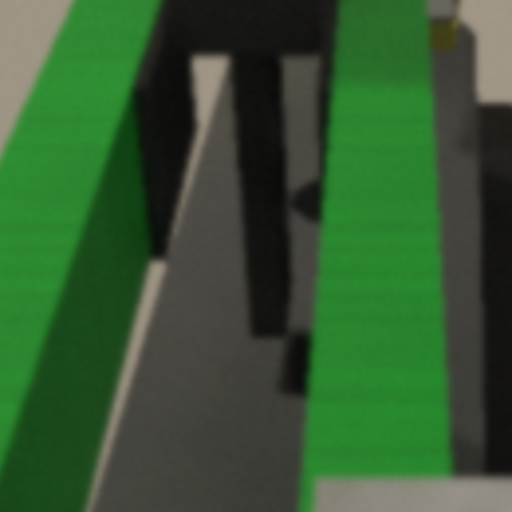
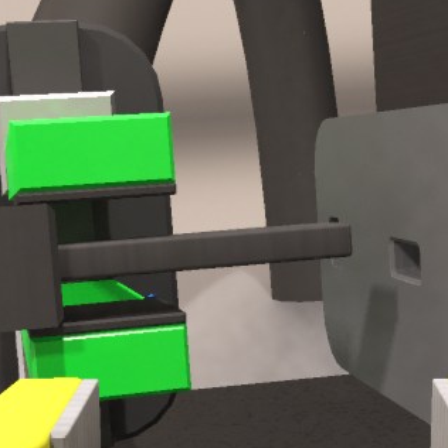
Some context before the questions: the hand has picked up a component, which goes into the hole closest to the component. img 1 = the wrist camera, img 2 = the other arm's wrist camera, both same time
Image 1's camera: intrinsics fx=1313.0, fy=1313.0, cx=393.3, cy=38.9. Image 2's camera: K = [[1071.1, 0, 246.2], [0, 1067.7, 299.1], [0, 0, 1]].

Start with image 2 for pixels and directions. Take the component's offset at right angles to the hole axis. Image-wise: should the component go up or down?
Down
